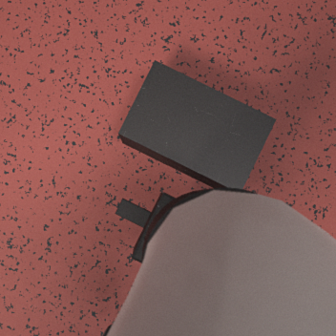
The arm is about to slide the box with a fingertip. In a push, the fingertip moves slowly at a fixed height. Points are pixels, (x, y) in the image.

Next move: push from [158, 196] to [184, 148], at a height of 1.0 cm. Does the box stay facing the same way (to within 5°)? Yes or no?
Yes
